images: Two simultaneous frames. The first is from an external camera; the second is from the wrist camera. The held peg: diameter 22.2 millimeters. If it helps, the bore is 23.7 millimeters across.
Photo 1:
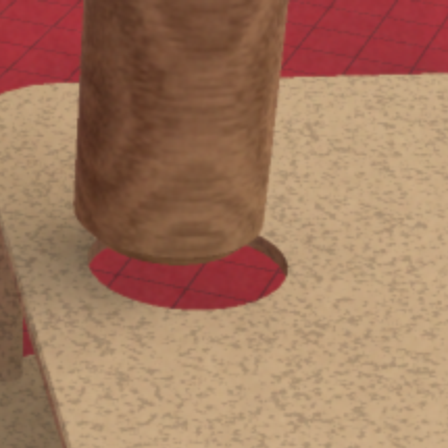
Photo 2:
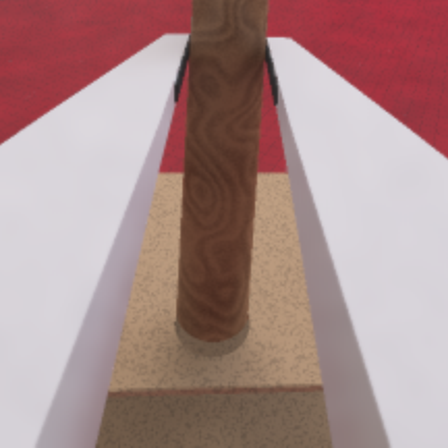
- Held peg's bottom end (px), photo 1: (167, 227)
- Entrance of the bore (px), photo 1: (187, 262)
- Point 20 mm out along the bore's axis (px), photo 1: (196, 100)
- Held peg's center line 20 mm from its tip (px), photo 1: (180, 63)
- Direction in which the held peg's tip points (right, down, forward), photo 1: [-0.09, 0.76, 0.64]
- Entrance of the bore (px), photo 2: (212, 321)
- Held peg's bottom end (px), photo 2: (211, 315)
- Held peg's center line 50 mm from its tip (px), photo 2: (221, 161)
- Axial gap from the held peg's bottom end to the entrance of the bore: 4.4 mm
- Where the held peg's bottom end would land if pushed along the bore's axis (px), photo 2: (211, 328)
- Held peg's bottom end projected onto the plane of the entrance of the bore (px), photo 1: (166, 261)
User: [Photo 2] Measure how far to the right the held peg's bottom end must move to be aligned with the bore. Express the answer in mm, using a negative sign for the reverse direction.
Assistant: +0.2
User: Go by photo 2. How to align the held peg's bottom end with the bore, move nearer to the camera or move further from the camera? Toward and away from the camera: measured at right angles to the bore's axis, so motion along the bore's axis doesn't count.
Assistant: Further
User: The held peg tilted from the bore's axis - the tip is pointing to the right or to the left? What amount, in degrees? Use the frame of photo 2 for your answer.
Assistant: Left, 1°
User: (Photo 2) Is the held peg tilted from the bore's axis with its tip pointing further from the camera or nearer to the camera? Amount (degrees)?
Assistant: Nearer, 1°
